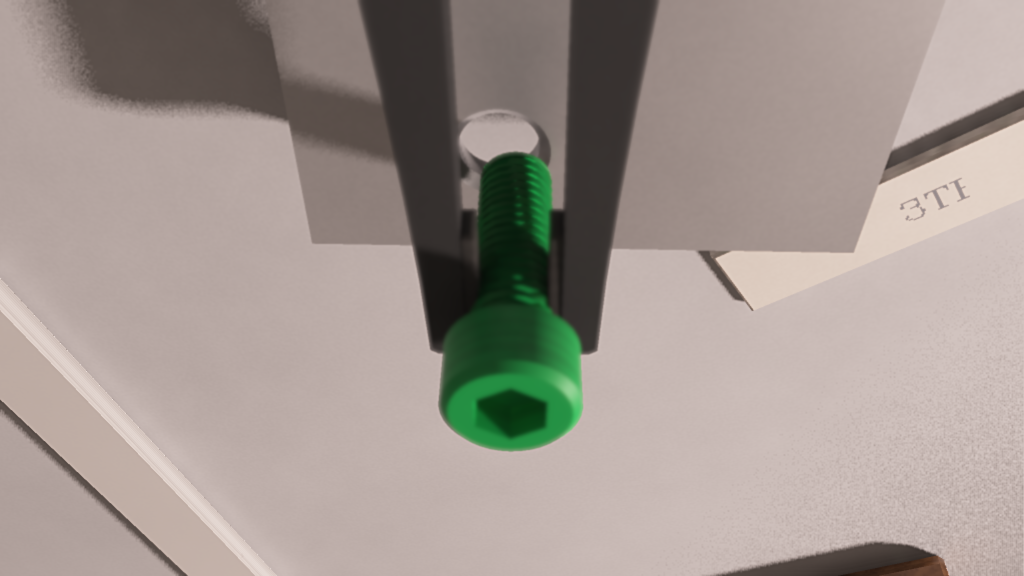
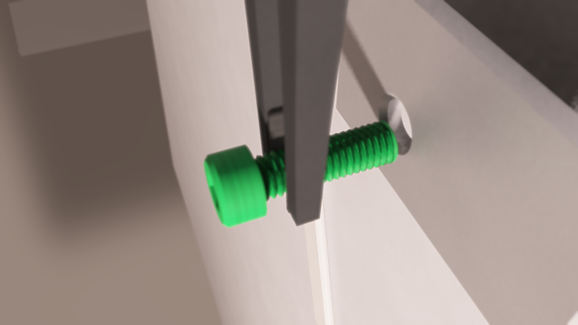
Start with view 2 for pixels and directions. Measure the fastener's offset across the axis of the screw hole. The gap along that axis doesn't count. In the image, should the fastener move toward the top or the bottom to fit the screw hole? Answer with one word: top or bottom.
top

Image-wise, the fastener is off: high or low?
Low
